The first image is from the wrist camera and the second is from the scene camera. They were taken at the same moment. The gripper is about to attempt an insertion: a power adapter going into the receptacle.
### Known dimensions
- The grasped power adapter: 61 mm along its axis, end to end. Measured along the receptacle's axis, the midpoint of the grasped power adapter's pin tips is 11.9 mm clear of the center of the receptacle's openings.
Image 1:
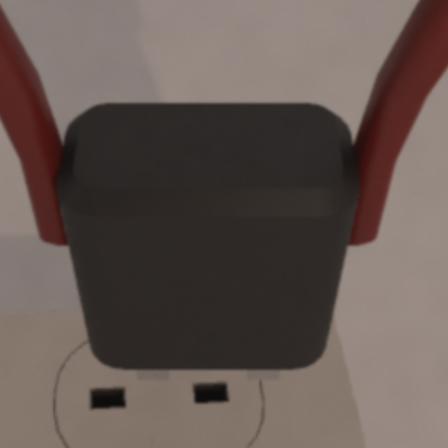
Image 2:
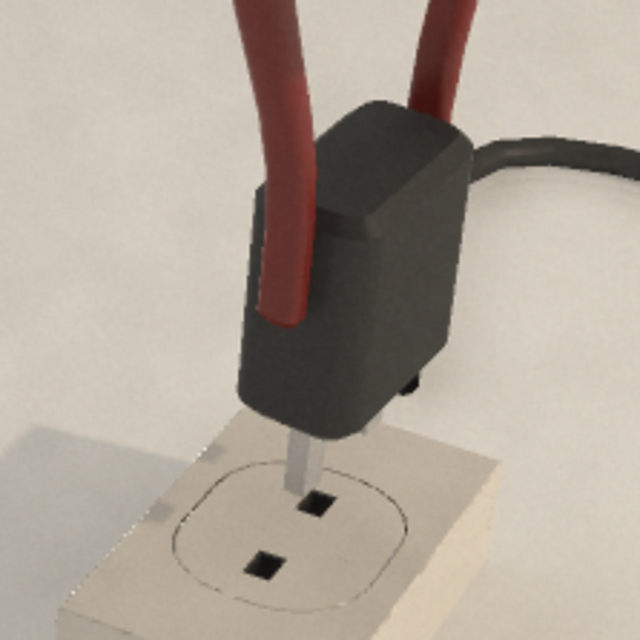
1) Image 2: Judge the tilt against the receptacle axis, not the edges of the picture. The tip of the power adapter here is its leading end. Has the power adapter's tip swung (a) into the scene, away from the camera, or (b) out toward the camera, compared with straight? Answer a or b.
a

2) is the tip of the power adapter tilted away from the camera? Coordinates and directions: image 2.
yes

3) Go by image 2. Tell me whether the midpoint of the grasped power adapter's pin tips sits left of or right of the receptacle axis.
Right

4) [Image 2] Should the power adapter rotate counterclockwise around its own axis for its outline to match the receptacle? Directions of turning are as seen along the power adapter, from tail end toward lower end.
Yes

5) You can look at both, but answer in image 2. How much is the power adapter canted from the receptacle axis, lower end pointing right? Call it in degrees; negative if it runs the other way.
0.4

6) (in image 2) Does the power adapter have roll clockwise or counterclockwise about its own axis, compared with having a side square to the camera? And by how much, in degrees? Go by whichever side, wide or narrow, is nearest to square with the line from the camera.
Clockwise, 25.1°

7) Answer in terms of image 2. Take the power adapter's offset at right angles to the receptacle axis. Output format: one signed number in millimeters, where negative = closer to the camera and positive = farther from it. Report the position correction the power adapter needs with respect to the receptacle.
-8.0

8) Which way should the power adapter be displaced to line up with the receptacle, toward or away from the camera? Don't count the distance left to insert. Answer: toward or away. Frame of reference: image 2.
toward

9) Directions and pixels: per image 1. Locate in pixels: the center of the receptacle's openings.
(159, 395)

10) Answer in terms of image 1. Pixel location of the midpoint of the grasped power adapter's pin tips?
(208, 373)

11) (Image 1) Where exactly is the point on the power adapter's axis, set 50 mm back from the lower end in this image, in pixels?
(208, 196)

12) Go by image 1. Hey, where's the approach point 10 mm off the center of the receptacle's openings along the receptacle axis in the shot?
(160, 369)

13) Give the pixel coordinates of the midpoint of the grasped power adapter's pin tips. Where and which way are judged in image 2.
(333, 455)

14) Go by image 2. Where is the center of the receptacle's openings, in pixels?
(290, 533)

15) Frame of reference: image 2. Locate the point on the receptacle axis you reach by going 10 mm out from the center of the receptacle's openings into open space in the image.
(296, 485)

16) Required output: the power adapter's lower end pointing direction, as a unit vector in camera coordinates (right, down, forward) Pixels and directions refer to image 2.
[-0.06, 0.85, 0.52]

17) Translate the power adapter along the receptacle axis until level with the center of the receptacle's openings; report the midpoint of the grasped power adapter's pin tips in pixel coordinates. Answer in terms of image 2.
(326, 511)

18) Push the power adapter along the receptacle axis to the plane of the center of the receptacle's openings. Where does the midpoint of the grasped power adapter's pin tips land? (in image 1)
(204, 403)
